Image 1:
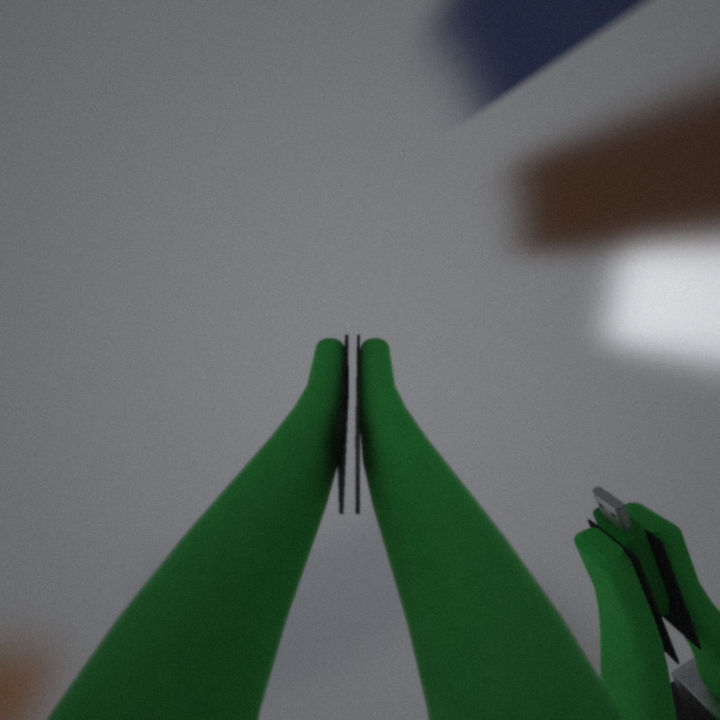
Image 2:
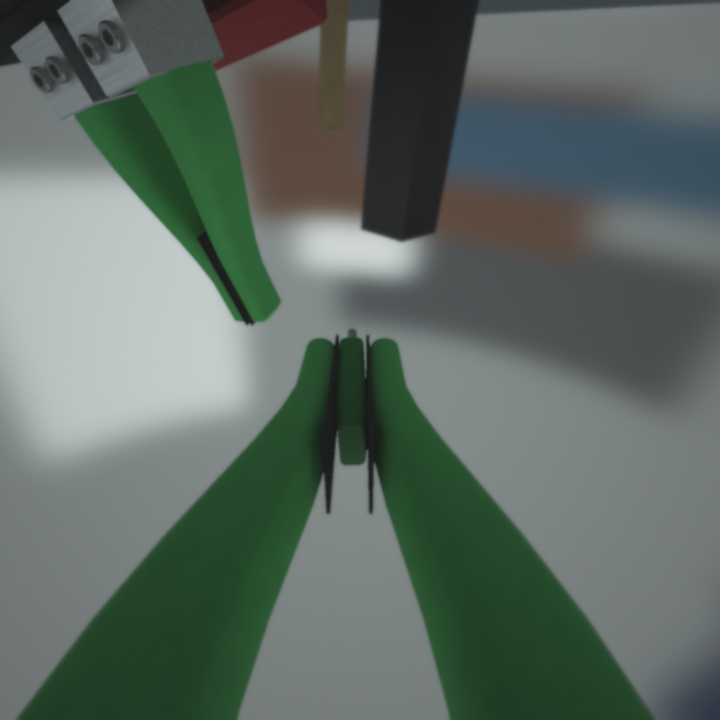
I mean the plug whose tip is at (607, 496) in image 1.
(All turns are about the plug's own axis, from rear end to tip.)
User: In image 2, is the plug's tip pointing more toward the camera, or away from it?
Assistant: Away
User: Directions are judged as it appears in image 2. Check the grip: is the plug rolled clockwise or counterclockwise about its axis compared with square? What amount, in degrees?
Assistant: Counterclockwise, 2°
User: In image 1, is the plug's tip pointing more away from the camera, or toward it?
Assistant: Toward
